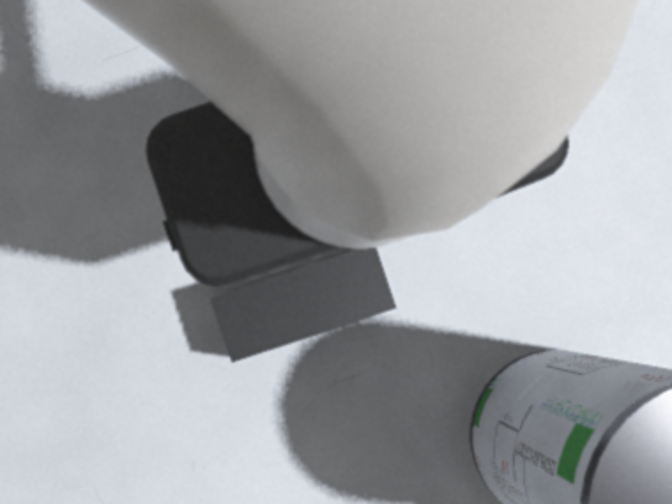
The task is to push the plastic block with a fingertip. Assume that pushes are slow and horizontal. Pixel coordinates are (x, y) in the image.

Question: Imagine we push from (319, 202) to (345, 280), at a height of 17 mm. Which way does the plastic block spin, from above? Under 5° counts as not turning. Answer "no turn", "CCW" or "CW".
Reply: CW
